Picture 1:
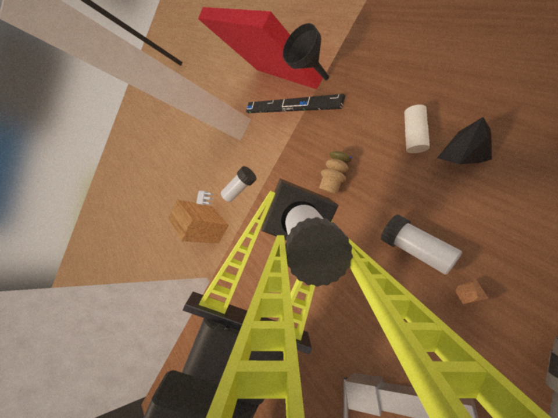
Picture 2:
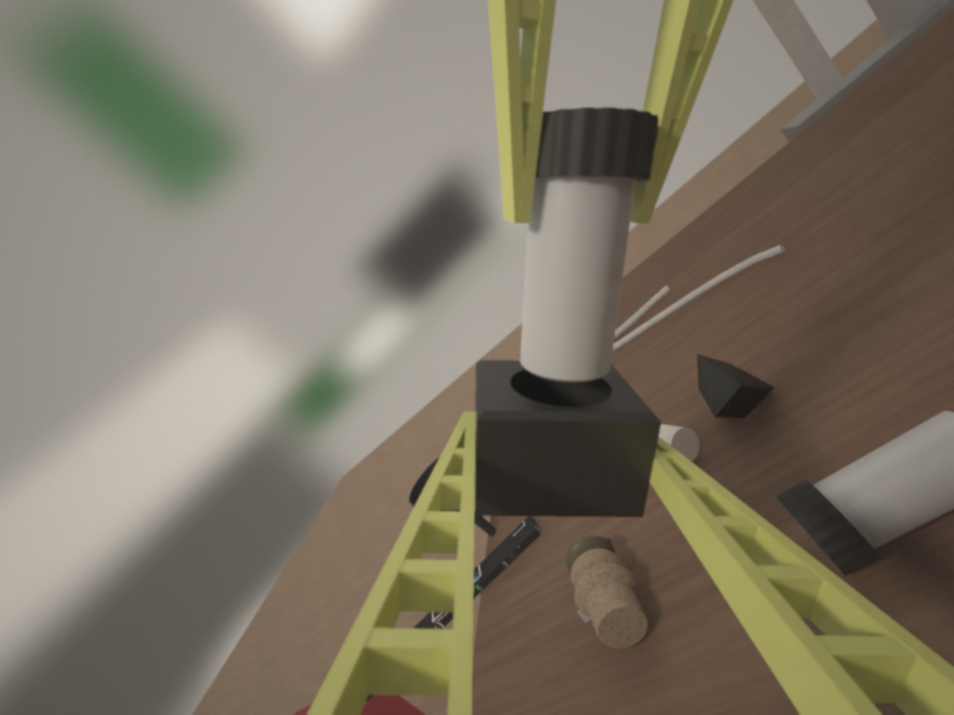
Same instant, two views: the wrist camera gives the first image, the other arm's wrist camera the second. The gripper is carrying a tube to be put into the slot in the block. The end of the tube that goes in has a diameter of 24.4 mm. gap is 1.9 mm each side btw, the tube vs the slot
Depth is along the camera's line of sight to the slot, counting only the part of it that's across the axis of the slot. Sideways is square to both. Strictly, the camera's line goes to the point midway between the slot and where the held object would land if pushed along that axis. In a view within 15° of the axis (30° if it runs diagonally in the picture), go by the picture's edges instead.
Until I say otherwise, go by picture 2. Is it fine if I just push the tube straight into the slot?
Yes. It's lined up and straight, so push it straight in.

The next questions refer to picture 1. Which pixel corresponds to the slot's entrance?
(300,220)

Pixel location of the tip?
(303,221)

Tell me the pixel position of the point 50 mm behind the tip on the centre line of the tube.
(315,247)

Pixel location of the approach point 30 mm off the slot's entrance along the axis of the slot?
(306,233)

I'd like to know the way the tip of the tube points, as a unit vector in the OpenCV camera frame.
[-0.03, -0.21, 0.98]

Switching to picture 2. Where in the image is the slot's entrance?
(560,384)

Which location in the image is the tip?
(564,366)

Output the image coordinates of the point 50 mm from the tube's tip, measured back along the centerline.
(582,170)

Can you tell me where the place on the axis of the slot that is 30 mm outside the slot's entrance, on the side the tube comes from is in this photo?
(570,276)

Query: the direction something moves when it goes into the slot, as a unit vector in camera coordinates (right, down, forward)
[-0.02, 0.94, 0.35]

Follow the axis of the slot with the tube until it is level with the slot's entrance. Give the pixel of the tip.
(562,383)

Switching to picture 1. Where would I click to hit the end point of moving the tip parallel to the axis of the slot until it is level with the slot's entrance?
(302,220)

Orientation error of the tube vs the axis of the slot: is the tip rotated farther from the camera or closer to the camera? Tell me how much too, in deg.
0°

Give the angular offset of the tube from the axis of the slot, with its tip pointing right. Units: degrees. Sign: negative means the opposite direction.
0

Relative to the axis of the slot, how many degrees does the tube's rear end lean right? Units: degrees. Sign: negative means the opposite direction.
0
